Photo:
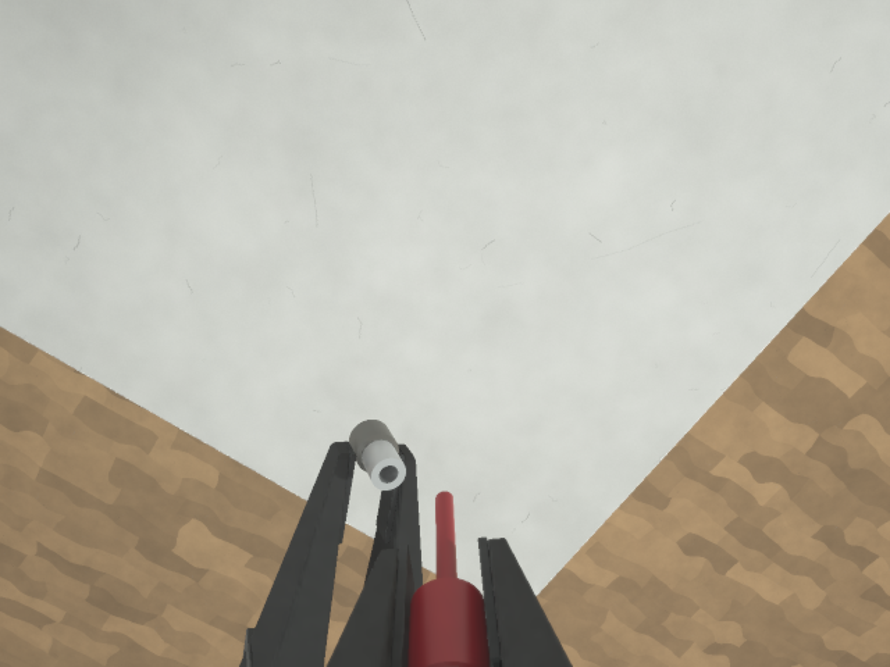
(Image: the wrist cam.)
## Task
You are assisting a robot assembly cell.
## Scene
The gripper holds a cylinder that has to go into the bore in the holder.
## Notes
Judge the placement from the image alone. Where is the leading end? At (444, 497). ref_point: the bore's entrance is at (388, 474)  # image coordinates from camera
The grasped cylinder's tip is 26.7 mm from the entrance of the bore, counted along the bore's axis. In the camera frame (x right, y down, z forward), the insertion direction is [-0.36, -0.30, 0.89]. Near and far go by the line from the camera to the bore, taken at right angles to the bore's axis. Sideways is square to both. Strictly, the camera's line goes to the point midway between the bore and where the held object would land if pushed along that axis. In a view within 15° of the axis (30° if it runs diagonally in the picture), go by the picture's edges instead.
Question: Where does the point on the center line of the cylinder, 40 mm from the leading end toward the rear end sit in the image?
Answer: (448, 632)

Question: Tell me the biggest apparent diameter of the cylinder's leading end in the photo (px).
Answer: 14 px

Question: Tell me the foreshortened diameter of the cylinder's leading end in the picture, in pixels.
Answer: 12 px

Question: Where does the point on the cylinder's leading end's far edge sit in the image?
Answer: (447, 502)

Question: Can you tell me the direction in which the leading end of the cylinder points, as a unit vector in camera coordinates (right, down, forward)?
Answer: [-0.03, -0.38, 0.92]

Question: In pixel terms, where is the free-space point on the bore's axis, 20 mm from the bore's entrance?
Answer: (409, 513)

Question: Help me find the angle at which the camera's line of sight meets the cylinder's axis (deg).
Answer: 38°

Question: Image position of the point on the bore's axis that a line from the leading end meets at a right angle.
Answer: (417, 528)

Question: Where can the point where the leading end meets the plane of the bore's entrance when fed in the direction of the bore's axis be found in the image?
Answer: (411, 447)

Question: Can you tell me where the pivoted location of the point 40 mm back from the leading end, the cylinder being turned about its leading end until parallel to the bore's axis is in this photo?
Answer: (518, 610)

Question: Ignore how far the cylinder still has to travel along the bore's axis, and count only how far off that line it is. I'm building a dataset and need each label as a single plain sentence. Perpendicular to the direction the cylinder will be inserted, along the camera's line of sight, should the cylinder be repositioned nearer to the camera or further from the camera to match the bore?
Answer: It should be repositioned further from the camera.

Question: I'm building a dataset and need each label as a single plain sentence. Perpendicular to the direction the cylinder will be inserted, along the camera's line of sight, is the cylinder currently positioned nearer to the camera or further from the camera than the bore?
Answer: It is positioned nearer to the camera.

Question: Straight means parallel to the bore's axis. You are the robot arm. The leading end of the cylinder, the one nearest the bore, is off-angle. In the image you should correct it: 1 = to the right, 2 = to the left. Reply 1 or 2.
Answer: 2

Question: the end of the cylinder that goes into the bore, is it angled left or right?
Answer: right

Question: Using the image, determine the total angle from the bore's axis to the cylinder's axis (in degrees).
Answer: 20°

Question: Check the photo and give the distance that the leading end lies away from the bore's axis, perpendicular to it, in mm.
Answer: 10.1 mm
